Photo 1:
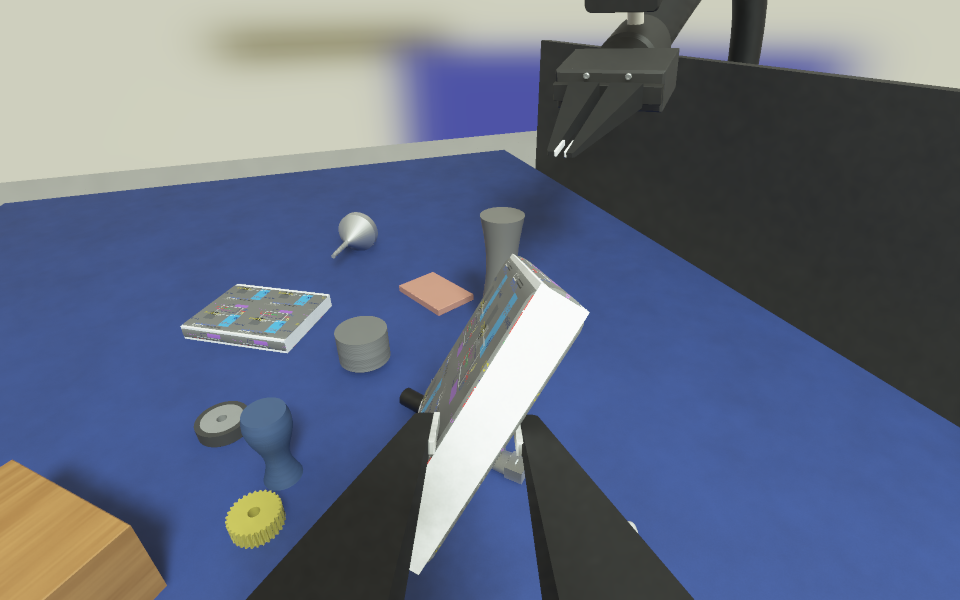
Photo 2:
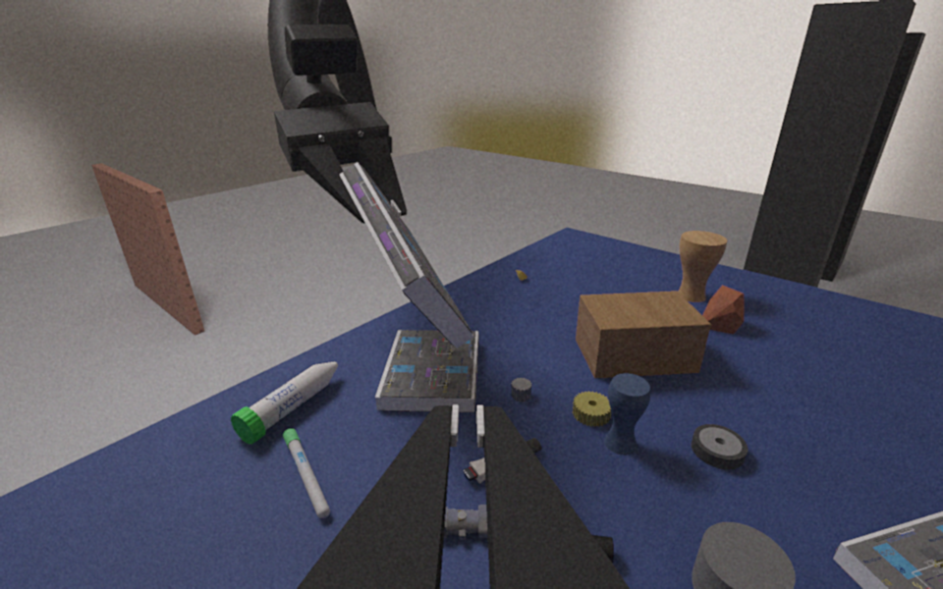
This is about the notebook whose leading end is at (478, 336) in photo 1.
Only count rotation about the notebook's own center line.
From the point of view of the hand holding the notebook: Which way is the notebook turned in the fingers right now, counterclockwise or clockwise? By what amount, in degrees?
30 deg clockwise
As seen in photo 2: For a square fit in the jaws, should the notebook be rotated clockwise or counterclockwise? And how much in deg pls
30 deg clockwise
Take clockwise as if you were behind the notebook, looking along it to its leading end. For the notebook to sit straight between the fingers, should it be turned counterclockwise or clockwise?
Counterclockwise
